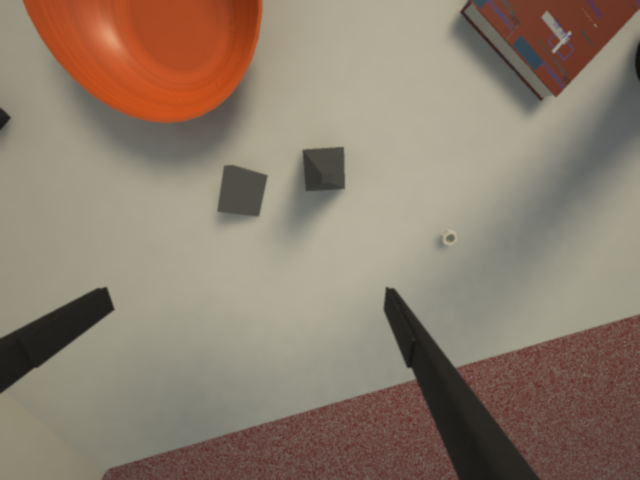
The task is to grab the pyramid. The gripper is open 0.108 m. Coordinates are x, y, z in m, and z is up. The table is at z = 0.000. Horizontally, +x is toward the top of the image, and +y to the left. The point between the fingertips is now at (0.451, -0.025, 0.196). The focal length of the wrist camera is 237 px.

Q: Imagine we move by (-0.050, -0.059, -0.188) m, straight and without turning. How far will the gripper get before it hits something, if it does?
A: All the way

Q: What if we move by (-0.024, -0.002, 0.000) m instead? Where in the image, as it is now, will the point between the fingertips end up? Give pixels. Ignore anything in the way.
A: (258, 346)

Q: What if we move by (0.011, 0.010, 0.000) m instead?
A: (219, 273)

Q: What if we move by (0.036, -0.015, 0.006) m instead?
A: (277, 213)
